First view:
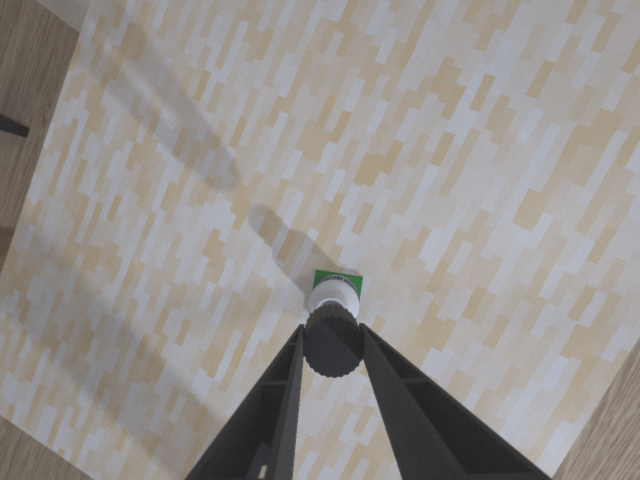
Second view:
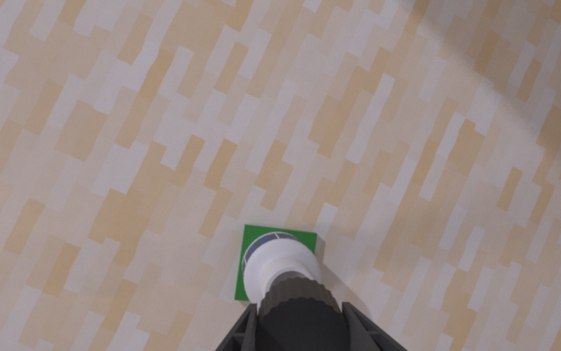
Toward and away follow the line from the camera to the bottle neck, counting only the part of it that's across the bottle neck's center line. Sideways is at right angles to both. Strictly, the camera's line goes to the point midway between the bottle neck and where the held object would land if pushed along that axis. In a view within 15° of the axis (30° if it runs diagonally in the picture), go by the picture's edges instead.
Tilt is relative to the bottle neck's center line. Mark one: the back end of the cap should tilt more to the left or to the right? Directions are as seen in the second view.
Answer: right

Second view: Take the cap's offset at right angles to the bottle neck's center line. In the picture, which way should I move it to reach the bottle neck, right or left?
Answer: right
